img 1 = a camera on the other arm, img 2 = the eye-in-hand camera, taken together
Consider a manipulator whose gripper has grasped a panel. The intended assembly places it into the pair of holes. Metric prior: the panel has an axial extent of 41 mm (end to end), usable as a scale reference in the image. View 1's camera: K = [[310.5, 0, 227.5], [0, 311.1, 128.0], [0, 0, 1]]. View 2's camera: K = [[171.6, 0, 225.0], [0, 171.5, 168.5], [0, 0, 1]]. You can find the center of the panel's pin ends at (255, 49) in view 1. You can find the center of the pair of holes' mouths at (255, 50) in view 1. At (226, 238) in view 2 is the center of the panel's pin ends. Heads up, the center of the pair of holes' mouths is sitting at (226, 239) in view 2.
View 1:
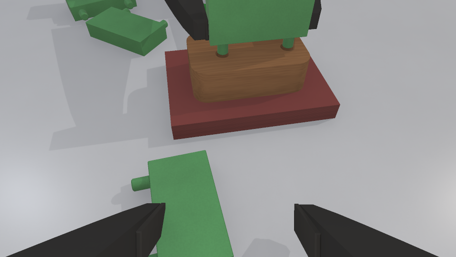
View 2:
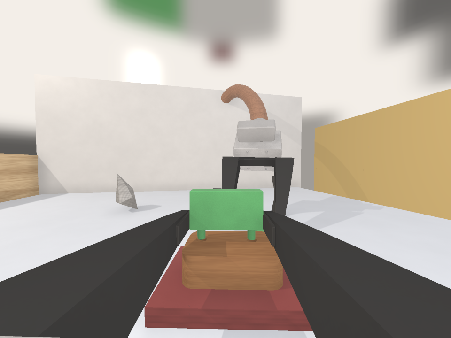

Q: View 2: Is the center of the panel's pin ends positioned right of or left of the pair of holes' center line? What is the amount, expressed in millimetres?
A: 0.0 mm
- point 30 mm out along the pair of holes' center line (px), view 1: (259, 3)
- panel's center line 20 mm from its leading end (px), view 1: (258, 19)
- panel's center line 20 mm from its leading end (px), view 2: (226, 214)
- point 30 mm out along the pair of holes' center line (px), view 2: (226, 203)
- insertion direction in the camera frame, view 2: [0.00, 1.00, 0.03]
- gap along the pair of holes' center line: 0.7 mm
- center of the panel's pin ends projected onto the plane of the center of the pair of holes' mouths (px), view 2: (226, 239)
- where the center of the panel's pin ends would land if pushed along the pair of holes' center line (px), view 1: (255, 50)
